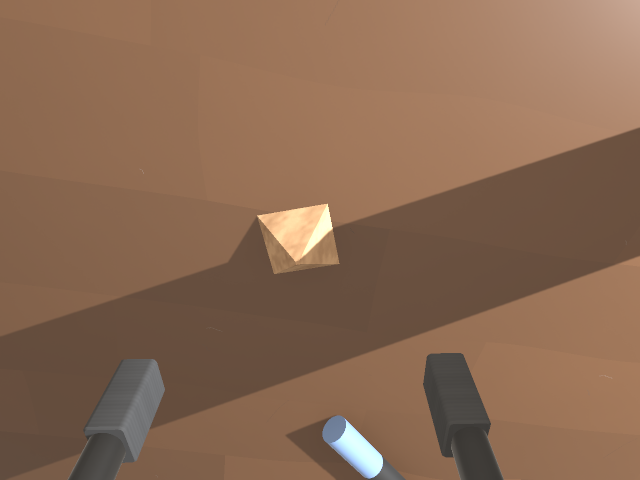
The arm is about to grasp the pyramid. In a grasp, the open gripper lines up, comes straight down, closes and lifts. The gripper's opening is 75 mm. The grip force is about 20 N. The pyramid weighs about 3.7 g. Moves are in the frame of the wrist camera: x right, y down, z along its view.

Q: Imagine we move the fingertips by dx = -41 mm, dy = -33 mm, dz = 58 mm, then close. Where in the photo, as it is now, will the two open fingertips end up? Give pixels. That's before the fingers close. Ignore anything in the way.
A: (116, 252) and (293, 248)

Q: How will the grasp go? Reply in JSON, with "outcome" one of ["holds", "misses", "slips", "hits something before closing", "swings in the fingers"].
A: {"outcome": "hits something before closing"}
